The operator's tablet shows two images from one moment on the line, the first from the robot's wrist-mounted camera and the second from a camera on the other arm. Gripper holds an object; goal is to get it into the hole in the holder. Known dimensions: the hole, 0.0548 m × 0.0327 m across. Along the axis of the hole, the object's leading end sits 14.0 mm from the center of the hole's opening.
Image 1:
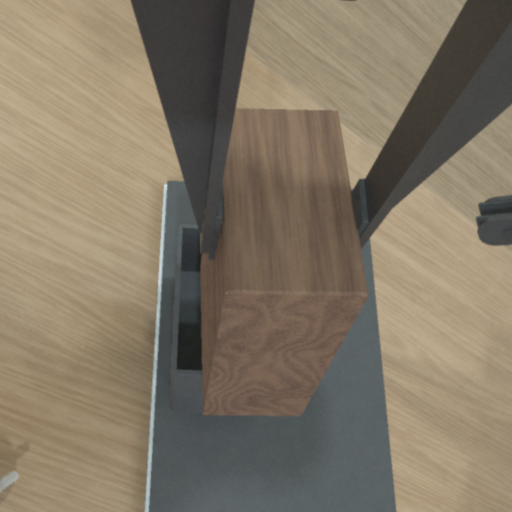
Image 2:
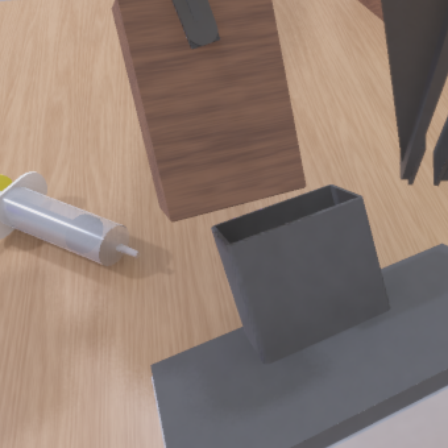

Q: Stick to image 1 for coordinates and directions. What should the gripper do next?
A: Swing the object's back end 5° toward the camera, pivoting on its tip. Roll it 2° clockwise, as seen from its back end. Shift the object 11 mm left and 18 mm away from the camera. Then guide it straight in.

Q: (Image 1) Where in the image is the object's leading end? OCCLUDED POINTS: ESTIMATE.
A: (247, 338)

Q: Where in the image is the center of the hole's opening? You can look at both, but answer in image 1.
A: (225, 297)

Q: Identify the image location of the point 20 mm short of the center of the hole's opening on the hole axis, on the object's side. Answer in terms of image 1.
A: (230, 273)

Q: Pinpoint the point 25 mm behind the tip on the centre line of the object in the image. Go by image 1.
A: (257, 302)

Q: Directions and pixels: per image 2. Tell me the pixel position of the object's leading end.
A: (232, 198)

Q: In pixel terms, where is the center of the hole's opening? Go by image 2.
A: (284, 211)

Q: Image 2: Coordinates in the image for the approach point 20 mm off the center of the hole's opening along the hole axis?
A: (271, 166)

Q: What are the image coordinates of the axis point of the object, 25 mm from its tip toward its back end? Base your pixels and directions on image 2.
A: (218, 135)

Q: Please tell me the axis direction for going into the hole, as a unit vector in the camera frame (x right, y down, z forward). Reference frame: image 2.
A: [0.24, 0.94, 0.25]

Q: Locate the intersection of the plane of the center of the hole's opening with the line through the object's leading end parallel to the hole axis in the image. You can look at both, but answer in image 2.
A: (242, 231)

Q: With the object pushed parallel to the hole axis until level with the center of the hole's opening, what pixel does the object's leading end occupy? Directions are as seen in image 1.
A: (242, 351)

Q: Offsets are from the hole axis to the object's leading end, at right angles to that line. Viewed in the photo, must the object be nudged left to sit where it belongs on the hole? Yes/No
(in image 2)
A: No

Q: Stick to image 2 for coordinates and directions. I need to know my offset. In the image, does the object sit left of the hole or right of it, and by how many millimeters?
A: Left of it, 19 mm

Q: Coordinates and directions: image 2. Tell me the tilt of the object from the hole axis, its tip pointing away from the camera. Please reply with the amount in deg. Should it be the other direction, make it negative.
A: -1

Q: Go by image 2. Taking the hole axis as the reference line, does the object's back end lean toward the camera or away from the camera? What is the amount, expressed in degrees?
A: 1° away
